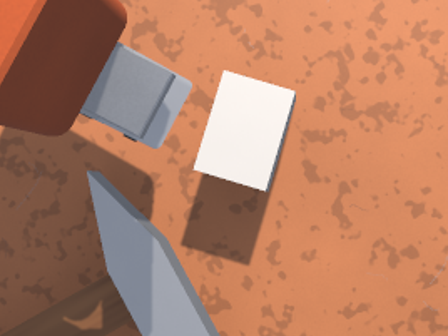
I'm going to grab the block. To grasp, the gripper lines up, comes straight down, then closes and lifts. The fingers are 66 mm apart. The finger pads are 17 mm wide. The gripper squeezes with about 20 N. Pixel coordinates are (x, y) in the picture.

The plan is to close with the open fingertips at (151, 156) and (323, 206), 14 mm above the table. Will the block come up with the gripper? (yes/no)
yes
